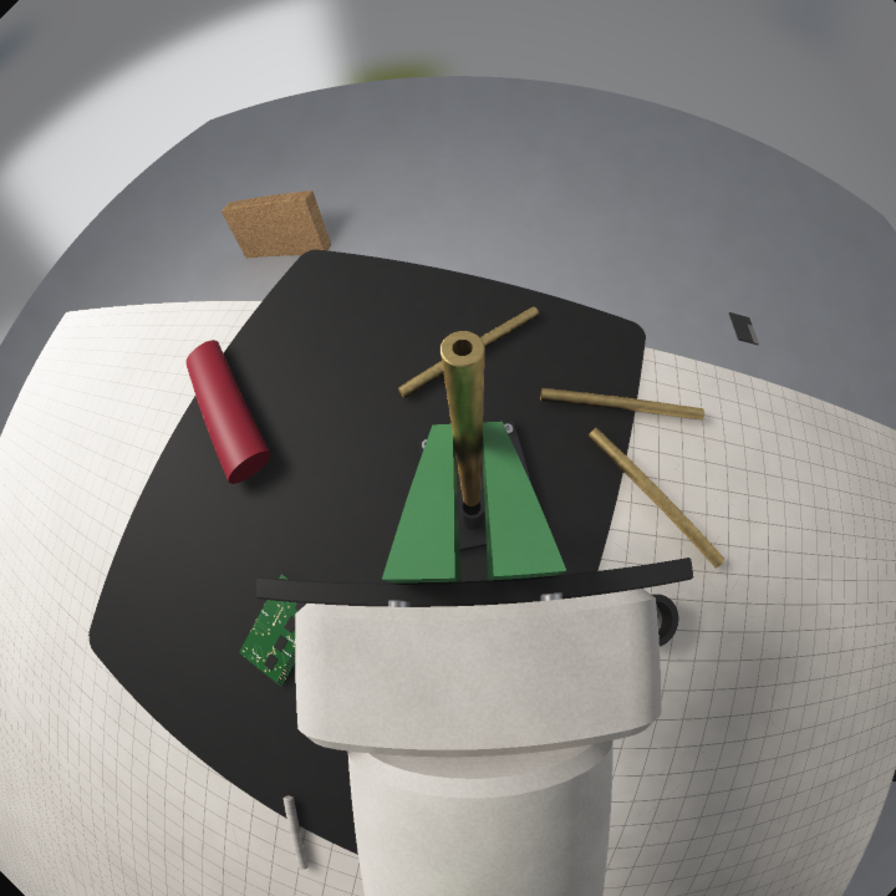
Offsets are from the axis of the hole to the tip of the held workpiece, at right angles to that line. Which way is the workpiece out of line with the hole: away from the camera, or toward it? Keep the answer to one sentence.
It is out of line away from the camera.

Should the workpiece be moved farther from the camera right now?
No

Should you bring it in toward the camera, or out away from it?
In toward the camera

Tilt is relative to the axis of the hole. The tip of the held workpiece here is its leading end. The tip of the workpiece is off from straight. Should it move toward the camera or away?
toward
